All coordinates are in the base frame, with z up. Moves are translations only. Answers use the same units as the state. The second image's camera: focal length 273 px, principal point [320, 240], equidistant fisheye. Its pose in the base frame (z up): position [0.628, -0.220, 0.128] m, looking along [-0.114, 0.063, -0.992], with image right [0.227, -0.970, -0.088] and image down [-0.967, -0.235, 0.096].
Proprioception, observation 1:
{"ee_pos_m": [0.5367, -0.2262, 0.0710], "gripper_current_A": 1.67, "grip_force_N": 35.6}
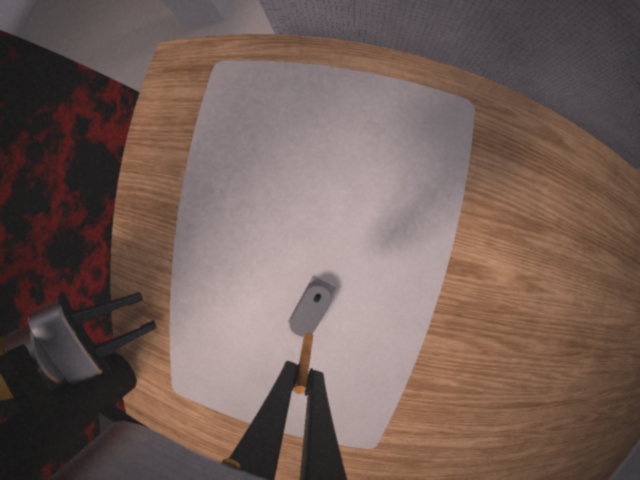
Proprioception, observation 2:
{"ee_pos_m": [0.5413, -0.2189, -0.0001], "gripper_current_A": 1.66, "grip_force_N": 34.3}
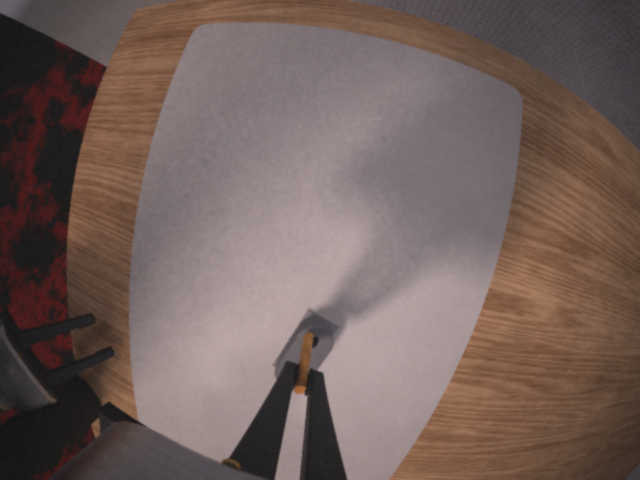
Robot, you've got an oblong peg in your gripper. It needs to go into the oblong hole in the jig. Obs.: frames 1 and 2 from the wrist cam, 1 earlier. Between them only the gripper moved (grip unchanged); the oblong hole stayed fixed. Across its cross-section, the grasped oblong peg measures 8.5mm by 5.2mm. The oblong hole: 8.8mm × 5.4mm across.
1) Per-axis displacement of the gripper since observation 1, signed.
[0.0046, 0.0073, -0.0711]
